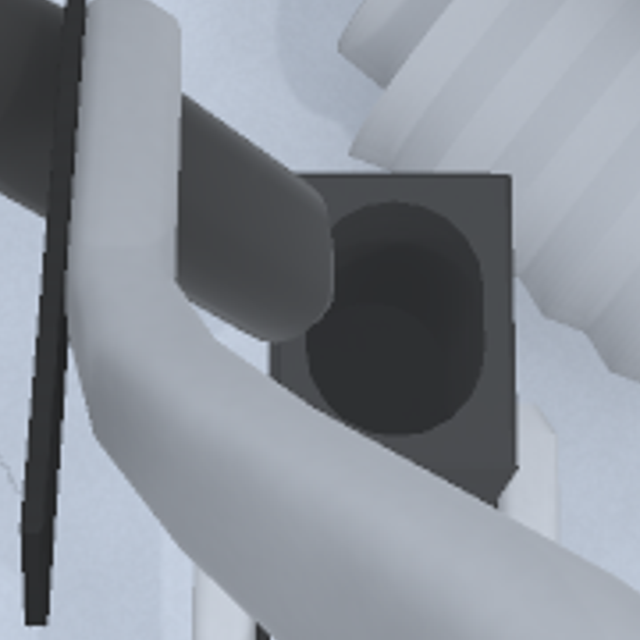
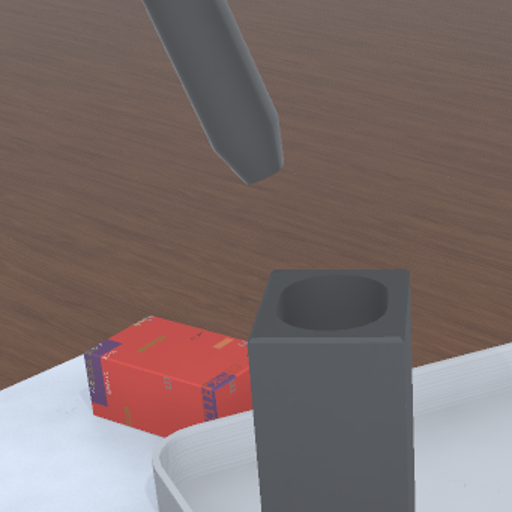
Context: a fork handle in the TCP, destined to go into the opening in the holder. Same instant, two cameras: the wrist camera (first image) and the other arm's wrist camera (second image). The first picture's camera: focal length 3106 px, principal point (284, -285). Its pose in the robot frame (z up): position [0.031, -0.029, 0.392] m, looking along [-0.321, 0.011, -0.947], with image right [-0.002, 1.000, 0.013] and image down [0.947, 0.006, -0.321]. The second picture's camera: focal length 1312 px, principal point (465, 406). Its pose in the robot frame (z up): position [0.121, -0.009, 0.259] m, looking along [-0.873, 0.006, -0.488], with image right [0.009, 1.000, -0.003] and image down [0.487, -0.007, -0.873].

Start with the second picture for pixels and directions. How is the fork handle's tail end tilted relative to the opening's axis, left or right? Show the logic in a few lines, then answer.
Leading end at (265, 173)
10 mm back along its center line: (217, 69)
If it were straight, that would be at (257, 62)
The difference has a component of 40.9 px left
At about 11.44 px/mm, that's 40.9 / 11.44 = 3.6 mm
Its tail end leans asin(3.6 / 10) = 21° that way, so its leading end points right
So: Left

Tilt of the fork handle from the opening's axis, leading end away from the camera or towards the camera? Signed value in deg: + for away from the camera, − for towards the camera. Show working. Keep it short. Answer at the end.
If it were straight, the fork handle would be seen about 73° from end-on
It's seen about 80° from end-on
Its tail end leans 80 - 73 = 7° away from the camera, so its leading end points towards the camera
So: -7
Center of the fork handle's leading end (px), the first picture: (303, 274)
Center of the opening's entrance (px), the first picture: (395, 317)
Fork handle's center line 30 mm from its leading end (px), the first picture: (81, 131)
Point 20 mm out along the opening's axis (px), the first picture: (412, 253)
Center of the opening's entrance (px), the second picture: (333, 301)
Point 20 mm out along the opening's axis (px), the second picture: (322, 92)
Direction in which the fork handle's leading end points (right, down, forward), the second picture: [0.37, 0.85, 0.38]
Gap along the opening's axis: 12.6 mm
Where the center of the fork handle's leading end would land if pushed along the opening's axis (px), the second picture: (274, 300)
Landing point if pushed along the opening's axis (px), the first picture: (299, 313)
